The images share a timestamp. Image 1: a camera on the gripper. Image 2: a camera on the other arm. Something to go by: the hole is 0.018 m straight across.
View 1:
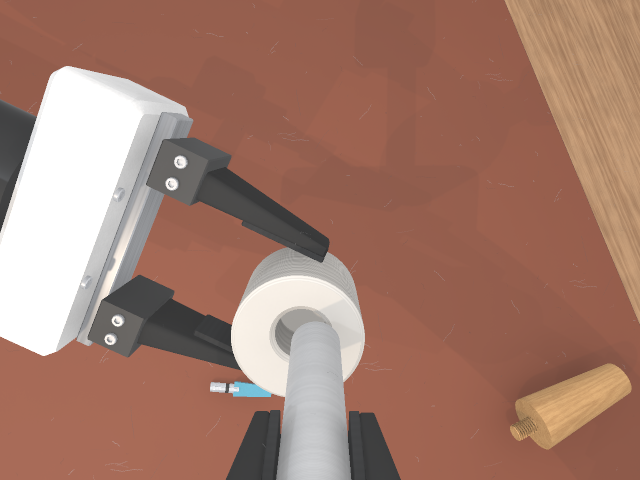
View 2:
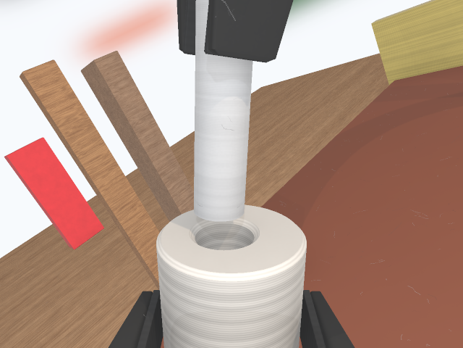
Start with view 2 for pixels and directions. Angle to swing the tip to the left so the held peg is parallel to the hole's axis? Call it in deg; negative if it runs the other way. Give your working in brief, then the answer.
Tip at [219, 210]
30 mm back along its center line: [222, 112]
If it were straight, that would be at [217, 113]
The difference has a component of 4.5 px to the right
At about 3.55 px/mm, that's 4.5 / 3.55 = 1.3 mm
Its tail end leans asin(1.3 / 30) = 2° that way, so its tip points to the left
Answer: -2
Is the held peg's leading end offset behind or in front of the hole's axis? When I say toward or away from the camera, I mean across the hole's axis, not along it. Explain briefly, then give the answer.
View 2: tip at [219, 210], hole at [224, 231]
View 1: tip at [315, 343], hole at [301, 336]
Let g be the gap along the axis, d the offset away from view 2's camera, and s the offset to the right in view 2
s ≈ -1.6 mm
In view 2 it looks 6.4 mm out along the axis: 0.88 g + 0.47 d = 6.4
In view 1 it looks 4.6 mm across the axis (right is positive): 0.95 d - 0.32 s = 4.6
Solving: g = 5.0 mm, d = 4.3 mm
Answer: Behind
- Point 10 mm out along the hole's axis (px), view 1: [300, 350]
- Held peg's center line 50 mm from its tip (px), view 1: [314, 455]
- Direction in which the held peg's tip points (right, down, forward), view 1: [0.00, -0.29, 0.96]
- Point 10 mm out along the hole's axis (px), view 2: [224, 201]
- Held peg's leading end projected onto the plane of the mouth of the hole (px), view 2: [219, 225]
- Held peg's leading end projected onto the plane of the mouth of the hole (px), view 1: [315, 336]
